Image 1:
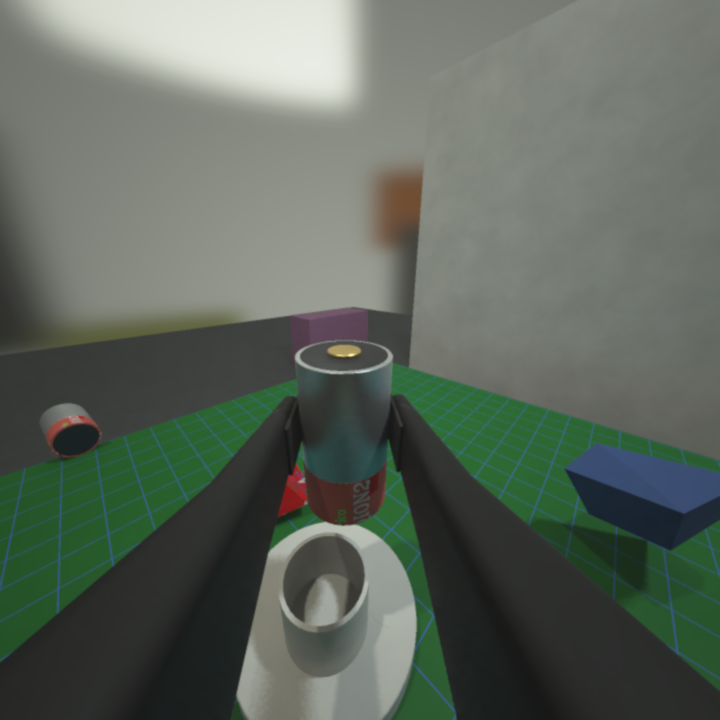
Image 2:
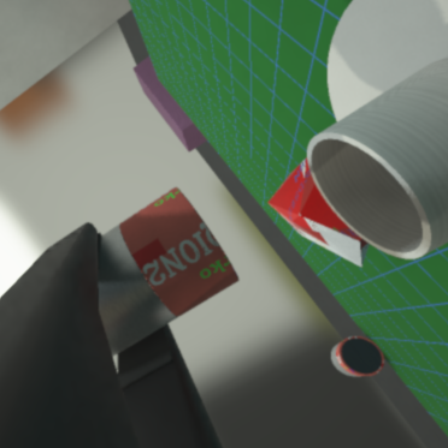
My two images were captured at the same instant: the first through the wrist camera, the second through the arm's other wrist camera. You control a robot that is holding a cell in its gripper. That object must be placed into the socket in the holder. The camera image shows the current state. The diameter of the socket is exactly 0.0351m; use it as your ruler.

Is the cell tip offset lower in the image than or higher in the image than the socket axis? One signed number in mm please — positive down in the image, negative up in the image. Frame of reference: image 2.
-12.9
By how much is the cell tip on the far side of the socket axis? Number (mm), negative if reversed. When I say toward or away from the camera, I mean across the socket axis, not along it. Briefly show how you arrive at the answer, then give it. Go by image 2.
Image 2: tip at (206, 232), socket at (358, 195)
Image 1: tip at (346, 489), socket at (324, 574)
Let g be the gap along the axis, d the offset away from image 2's camera, and s the offset downward in image 2
s ≈ -12.9 mm
In image 2 it looks 35.3 mm out along the axis: 0.91 g + 0.41 d + 0.03 s = 35.3
In image 1 it looks 26.4 mm out along the axis: 0.53 g + 0.78 d - 0.32 s = 26.4
Solving: g = 38.0 mm, d = 2.7 mm
Answer: 2.7
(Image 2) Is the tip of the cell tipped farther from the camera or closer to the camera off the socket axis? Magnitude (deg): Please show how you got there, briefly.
If it were straight, the cell would be seen about 88° from end-on
It's seen about 86° from end-on
Its back end leans 88 - 86 = 2° closer to the camera, so its tip points farther from the camera
Answer: 2° farther
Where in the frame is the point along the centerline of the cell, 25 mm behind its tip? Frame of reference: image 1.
(345, 440)
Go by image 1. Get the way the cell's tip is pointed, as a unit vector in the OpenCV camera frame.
[-0.01, 0.94, 0.35]
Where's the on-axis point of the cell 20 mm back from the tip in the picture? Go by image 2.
(150, 267)
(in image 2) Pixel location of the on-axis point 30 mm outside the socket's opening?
(257, 255)
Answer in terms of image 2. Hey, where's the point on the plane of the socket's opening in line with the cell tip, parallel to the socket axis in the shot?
(323, 160)
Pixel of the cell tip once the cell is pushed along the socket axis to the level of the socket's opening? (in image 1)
(346, 552)
